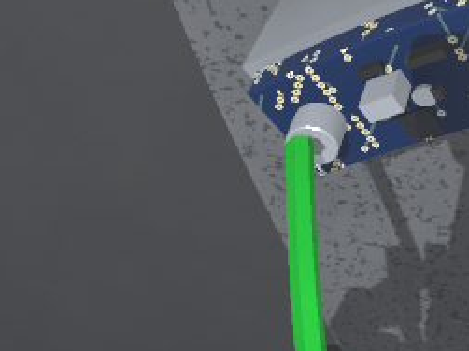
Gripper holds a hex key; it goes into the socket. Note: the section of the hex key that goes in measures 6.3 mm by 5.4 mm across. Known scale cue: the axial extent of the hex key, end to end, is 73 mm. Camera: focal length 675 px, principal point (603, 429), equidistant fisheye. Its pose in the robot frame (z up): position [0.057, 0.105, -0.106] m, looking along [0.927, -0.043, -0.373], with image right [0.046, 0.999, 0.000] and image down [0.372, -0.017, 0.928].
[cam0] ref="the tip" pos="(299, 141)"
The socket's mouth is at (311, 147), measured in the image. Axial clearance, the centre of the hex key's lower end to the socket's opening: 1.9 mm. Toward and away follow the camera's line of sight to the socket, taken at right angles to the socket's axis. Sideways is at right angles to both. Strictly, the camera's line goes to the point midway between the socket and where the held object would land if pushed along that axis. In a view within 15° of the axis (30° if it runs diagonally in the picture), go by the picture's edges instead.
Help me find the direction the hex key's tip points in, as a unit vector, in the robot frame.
[-0.22, -0.20, -0.95]
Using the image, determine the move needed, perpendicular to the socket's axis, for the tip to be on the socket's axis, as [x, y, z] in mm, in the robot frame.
[4.1, 0.7, 0.0]
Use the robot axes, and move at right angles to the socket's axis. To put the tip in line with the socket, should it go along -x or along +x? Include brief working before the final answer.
Move right ≈ 3.0 mm, along [0.60, 0.80, 0.00]
Move to the far side ≈ 2.9 mm, along [0.80, -0.60, 0.00]
x: 3.0 × 0.6 + 2.9 × 0.8 = 4.1 mm
So: +x
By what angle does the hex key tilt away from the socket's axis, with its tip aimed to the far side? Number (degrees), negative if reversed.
-4
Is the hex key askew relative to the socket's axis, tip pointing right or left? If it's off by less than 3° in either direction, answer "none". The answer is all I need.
Left
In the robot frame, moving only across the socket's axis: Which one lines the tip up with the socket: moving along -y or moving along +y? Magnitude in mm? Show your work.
Move right ≈ 3.0 mm, along [0.60, 0.80, 0.00]
Move to the far side ≈ 2.9 mm, along [0.80, -0.60, 0.00]
y: 3.0 × 0.8 + 2.9 × -0.6 = 0.7 mm
So: +y, 0.7 mm
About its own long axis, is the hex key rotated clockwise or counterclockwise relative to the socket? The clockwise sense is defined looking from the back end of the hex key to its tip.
Clockwise
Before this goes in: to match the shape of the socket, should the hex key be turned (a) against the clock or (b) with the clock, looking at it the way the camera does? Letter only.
a
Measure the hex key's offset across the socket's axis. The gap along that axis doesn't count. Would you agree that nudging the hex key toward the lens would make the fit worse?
Yes
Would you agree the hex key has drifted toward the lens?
Yes
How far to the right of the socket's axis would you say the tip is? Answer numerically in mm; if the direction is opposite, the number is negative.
-3.0
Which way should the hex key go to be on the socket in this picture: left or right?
right
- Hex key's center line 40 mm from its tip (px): (306, 304)
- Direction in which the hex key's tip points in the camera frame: [-0.21, -0.97, 0.16]
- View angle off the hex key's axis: 53°
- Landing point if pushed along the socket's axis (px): (302, 135)
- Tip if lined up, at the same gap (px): (309, 153)
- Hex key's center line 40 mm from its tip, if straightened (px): (250, 291)
